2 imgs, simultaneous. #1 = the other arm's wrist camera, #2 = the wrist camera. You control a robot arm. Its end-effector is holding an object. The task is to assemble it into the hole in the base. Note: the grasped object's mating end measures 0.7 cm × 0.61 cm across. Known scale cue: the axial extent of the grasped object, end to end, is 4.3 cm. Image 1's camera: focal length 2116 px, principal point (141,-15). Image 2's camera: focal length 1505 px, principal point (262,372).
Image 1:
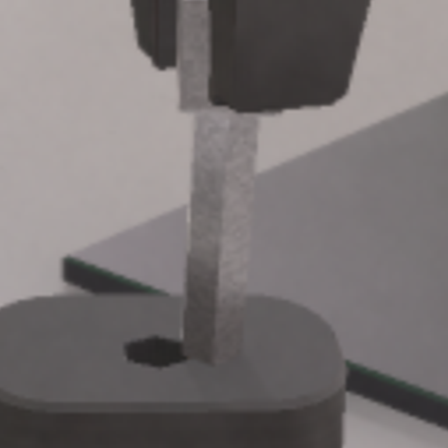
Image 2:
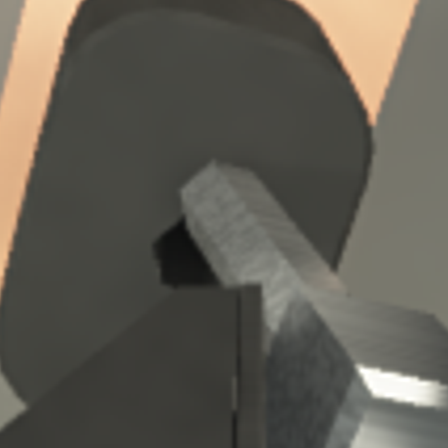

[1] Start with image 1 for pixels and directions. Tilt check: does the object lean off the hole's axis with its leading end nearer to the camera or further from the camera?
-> Further
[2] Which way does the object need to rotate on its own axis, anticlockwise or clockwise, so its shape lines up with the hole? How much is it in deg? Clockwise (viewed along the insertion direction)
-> 2° anticlockwise
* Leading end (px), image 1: (210,344)
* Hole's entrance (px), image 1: (157,351)
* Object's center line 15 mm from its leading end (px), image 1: (218,222)
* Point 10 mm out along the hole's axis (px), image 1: (159,260)
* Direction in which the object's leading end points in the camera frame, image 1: [-0.04, 0.88, 0.47]
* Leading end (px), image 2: (220,200)
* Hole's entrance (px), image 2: (196,256)
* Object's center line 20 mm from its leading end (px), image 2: (290,299)
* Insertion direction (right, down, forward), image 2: [-0.07, -0.41, 0.91]
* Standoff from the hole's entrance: 0.9 mm
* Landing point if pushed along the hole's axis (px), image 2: (219,197)
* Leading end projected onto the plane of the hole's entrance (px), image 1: (210,352)
